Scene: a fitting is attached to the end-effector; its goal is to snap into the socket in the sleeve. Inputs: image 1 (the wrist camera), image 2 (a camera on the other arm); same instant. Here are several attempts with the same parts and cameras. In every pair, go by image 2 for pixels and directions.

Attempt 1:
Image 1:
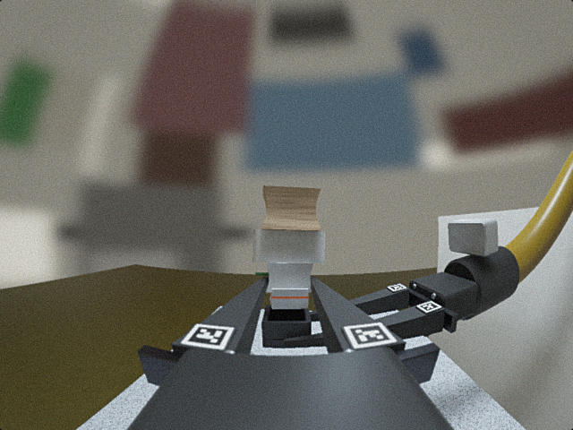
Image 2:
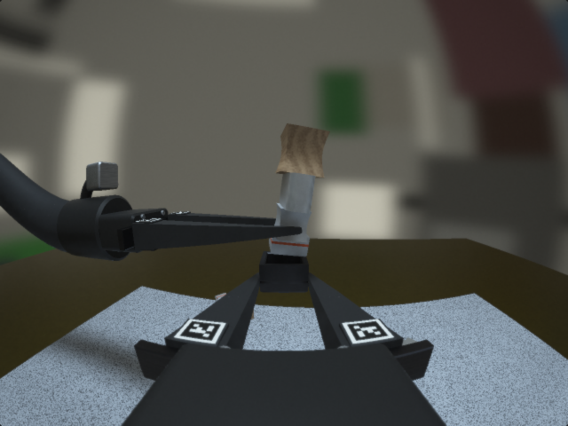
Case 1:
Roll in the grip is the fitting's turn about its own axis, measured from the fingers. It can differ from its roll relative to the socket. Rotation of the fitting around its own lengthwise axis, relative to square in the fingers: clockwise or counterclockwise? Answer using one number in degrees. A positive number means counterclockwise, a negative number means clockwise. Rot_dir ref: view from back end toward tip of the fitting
+7
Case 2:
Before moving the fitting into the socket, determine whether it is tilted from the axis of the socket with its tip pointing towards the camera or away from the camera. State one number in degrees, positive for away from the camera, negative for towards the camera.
+2
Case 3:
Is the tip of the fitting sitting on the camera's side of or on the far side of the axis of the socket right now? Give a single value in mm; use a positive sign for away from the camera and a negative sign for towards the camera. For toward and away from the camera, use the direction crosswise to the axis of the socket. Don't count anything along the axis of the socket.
-1.0
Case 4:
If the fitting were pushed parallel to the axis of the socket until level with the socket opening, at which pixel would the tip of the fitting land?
(286, 257)

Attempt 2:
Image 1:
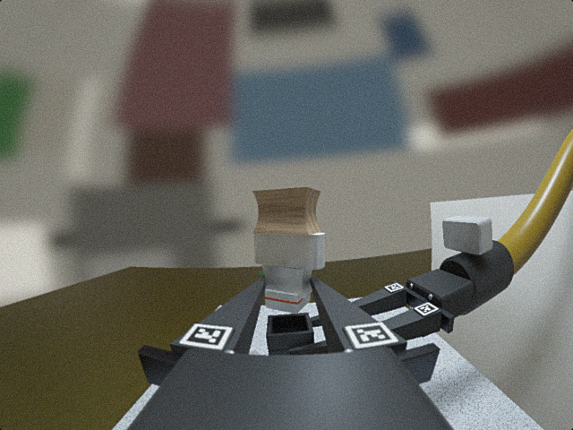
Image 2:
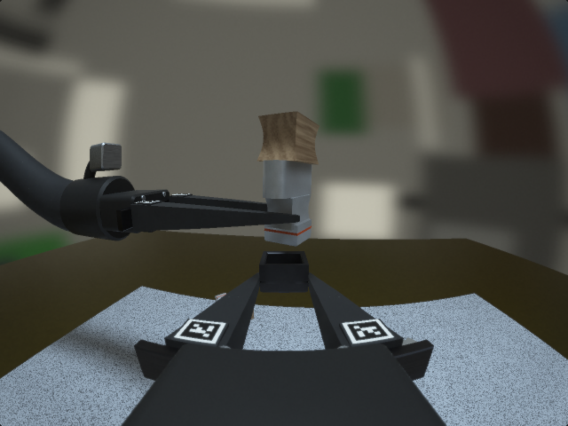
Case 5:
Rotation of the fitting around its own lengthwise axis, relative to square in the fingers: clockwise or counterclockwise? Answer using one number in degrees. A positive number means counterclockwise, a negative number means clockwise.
-25
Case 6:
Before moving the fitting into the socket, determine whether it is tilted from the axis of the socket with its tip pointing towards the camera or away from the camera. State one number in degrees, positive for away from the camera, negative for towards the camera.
+4
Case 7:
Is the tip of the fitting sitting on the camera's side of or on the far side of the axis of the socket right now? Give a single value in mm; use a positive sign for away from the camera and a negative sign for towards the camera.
-0.9
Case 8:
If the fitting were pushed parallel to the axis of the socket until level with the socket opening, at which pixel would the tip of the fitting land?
(288, 257)
